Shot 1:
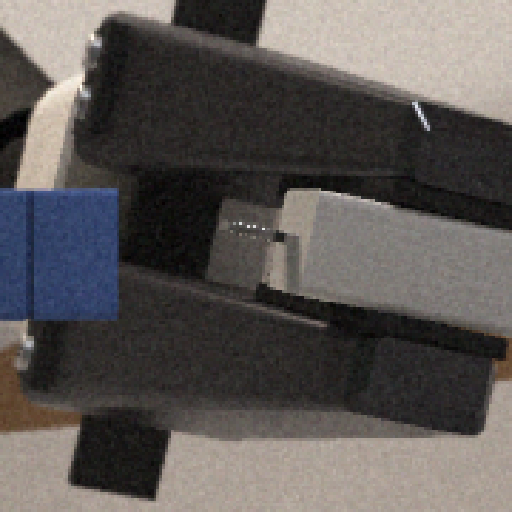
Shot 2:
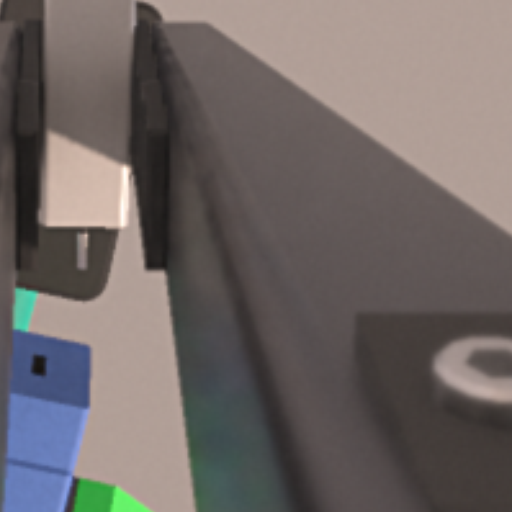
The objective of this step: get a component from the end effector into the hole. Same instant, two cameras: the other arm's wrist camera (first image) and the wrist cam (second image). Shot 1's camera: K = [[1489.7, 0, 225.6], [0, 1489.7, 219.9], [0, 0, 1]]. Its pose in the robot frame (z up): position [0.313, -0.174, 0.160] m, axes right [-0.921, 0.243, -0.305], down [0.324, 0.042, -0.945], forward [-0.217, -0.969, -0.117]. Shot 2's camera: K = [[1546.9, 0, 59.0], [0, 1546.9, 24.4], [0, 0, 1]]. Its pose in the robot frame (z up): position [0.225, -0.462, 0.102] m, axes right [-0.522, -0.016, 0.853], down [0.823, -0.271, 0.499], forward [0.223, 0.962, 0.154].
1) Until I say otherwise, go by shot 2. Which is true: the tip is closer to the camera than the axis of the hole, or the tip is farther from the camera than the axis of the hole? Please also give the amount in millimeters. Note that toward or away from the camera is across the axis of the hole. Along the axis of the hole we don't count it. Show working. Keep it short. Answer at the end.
Shot 2: tip at (81, 262), hole at (39, 365)
Shot 1: tip at (224, 225), hole at (105, 252)
Let g be the gap along the axis, d the offset away from shot 2's camera, and s the offset to the right in shot 2
s ≈ 1.9 mm
In shot 2 it looks 12.0 mm out along the axis: 0.89 g + 0.46 d = 12.0
In shot 1 it looks 10.6 mm out along the axis: 0.99 g + 0.16 d - 0.01 s = 10.6
Solving: g = 9.5 mm, d = 7.8 mm
Answer: 7.8 mm farther
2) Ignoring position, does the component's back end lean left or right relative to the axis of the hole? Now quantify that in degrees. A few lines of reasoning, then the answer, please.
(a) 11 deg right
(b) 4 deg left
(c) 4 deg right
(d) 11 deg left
Tip at (81, 262)
20 mm back along its center line: (86, 90)
If it were straight, that would be at (122, 96)
The difference has a component of 36.4 px left
At about 9.23 px/mm, that's 36.4 / 9.23 = 3.9 mm
Its back end leans asin(3.9 / 20) = 11° that way, so its tip points right
Answer: d
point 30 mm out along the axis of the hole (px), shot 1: (409, 251)
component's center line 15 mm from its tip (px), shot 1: (381, 257)
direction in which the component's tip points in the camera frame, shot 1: [-0.96, -0.20, -0.22]
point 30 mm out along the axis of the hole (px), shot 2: (101, 108)
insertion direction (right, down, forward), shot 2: [-0.22, 0.94, 0.26]
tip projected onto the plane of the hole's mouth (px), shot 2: (63, 337)
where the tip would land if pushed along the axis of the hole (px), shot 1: (119, 225)
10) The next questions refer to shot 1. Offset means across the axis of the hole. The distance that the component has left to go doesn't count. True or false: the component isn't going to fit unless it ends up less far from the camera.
False
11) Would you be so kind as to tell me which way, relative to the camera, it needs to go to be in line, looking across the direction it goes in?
Away from the camera
